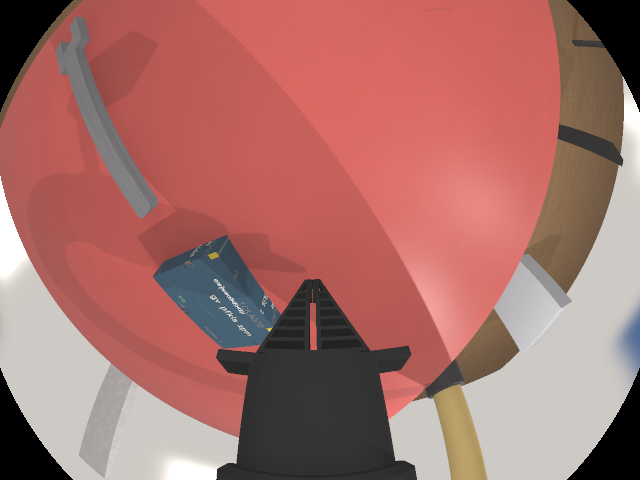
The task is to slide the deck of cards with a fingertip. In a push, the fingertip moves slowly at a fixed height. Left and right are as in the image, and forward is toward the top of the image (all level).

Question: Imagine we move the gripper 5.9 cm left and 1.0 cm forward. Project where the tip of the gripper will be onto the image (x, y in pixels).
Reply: (225, 269)

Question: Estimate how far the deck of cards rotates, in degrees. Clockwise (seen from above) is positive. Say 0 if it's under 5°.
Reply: -19
